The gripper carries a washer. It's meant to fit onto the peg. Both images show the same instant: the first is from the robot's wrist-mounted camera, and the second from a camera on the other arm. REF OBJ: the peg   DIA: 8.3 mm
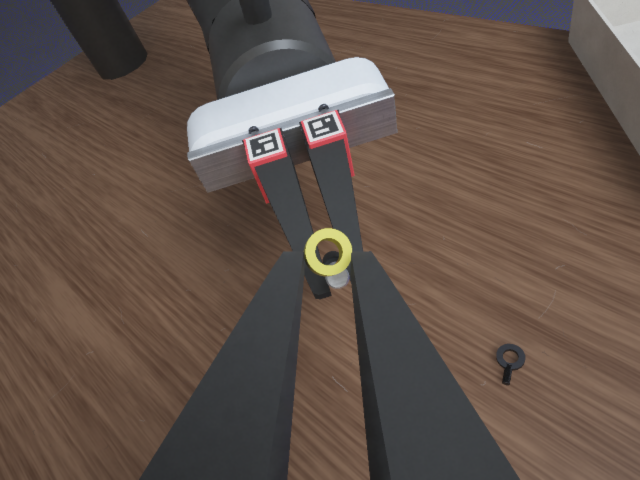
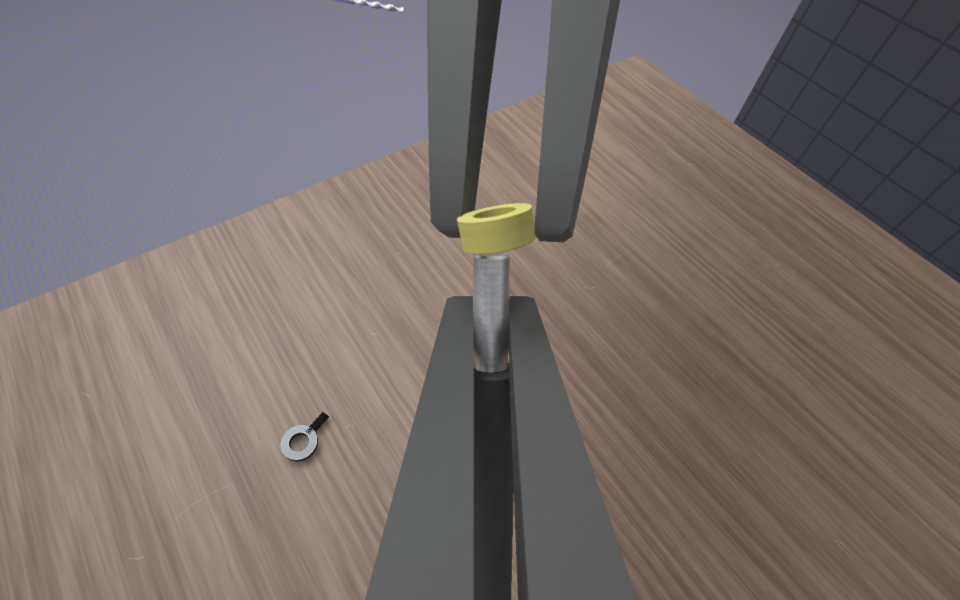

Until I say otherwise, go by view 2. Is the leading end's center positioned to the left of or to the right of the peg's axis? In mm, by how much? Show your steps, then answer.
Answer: Leading end at (499, 243), peg at (491, 253)
Gap along the axis ≈ 3.5 mm
Pushed straight on, it lands at (499, 260)
Its miss has a component of 8.0 px right
Scale that way ≈ 4.61 px/mm
Offset = 8.0 / 4.61 = 1.7 mm
So: 1.7 mm right

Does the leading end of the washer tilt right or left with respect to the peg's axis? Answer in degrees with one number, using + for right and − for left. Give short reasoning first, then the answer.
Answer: Leading end at (499, 243)
10 mm back along its center line: (491, 195)
If it were straight, that would be at (500, 194)
The difference has a component of 9.1 px left
At about 4.97 px/mm, that's 9.1 / 4.97 = 1.8 mm
Its tail end leans asin(1.8 / 10) = 10° that way, so its leading end points right
So: 10

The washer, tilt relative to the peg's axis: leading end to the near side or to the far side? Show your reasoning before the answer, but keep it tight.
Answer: If it were straight, the washer would be seen about 82° from end-on
It's seen about 77° from end-on
Its tail end leans 82 - 77 = 5° to the near side, so its leading end points to the far side
So: Far side

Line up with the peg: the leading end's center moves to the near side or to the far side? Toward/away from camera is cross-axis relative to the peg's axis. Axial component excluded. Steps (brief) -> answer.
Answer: Leading end at (499, 243), peg at (491, 253)
Gap along the axis ≈ 3.5 mm
Pushed straight on, it lands at (499, 260)
Its miss has a component of 7.0 px to the near side
Scale that way ≈ 0.79 px/mm
Offset = 7.0 / 0.79 = 8.9 mm
So: Far side
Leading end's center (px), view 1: (325, 253)
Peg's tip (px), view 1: (337, 277)
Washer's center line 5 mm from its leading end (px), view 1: (328, 252)
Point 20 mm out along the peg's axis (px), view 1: (338, 282)
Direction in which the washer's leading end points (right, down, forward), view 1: [-0.14, 0.13, 0.98]
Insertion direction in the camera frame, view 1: [0.01, 0.00, 1.00]
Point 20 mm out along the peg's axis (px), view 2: (492, 161)
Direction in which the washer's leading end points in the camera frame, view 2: [0.19, 0.93, 0.33]
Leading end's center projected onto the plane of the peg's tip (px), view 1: (325, 253)
